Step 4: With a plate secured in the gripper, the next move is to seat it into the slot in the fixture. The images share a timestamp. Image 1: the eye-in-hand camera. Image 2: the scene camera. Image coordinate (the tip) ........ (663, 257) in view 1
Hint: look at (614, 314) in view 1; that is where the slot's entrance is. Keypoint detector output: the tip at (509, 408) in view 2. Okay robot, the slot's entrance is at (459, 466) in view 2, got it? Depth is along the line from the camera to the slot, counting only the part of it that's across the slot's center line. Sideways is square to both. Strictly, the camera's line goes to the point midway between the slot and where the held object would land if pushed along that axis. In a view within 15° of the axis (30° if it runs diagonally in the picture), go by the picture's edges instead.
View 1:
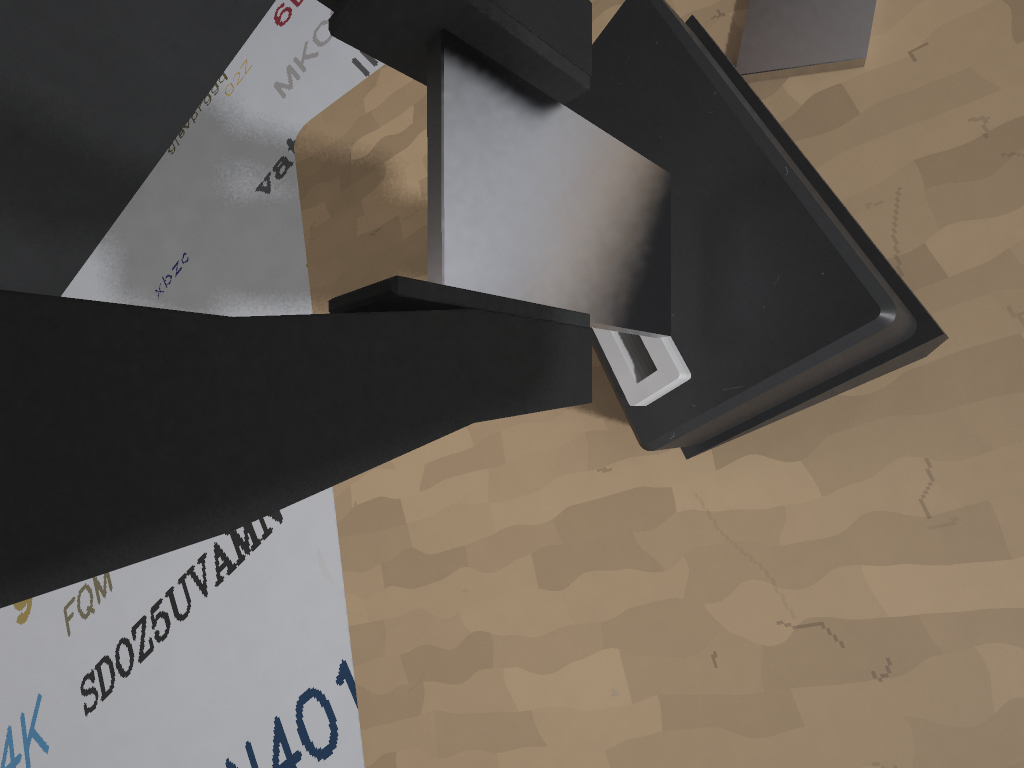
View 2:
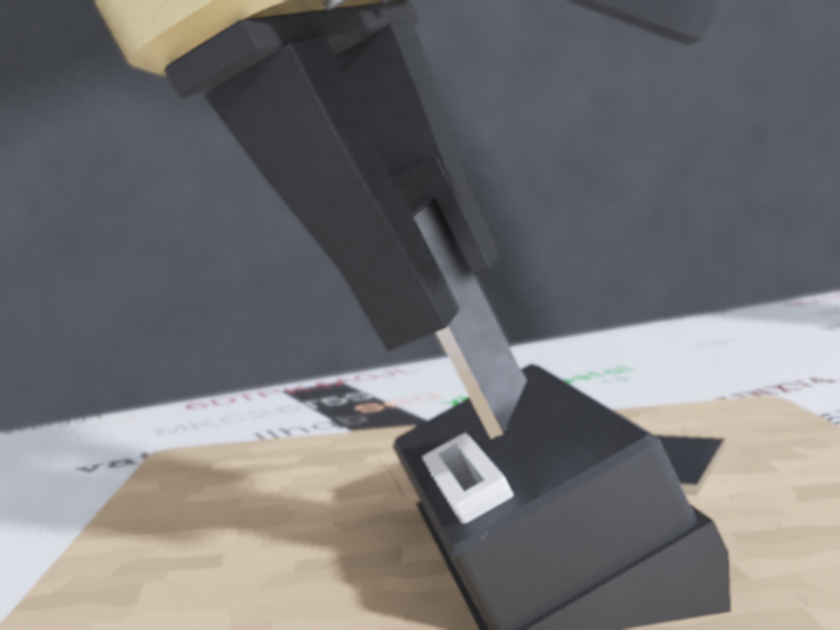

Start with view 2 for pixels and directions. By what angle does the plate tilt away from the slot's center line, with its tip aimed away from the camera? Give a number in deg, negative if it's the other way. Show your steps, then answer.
Tip at (509, 408)
20 mm back along its center line: (472, 334)
If it were straight, that would be at (472, 334)
The difference has a component of 0.1 px closer to the camera
At about 1.01 px/mm, that's 0.1 / 1.01 = 0.1 mm
Its tail end leans asin(0.1 / 20) = 0° that way
Answer: 0
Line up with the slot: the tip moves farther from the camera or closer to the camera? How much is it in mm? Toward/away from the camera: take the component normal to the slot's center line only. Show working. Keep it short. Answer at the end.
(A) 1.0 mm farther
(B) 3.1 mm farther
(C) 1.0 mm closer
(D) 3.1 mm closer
View 2: tip at (509, 408), slot at (459, 466)
View 1: tip at (663, 257), slot at (614, 314)
Let g be the gap along the axis, d the offset away from view 2's camera, and s the offset to the right in view 2
s ≈ 16.6 mm
In view 2 it looks 6.3 mm out along the axis: 0.94 g + 0.34 d - 0.01 s = 6.3
In view 1 it looks -11.7 mm across the axis (down is positive): -0.76 d - 0.66 s = -11.7
Solving: g = 6.5 mm, d = 1.0 mm
Answer: C
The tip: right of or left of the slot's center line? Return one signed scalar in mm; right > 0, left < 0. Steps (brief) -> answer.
Tip at (509, 408), slot at (459, 466)
Gap along the axis ≈ 6.5 mm
Pushed straight in, it lands at (522, 432)
Its miss has a component of 70.9 px right
Scale that way ≈ 4.26 px/mm
Offset = 70.9 / 4.26 = 16.6 mm
Answer: +16.6
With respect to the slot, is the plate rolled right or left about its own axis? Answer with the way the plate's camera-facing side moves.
left
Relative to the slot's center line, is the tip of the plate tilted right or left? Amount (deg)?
0 degrees
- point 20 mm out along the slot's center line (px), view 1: (553, 300)
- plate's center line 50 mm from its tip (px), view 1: (438, 168)
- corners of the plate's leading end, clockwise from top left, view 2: (515, 384), (526, 380), (503, 434), (491, 439)
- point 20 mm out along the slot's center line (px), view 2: (421, 392)
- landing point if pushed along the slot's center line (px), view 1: (680, 264)
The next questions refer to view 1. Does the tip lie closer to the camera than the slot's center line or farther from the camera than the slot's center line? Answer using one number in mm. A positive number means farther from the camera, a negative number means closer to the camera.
-10.6
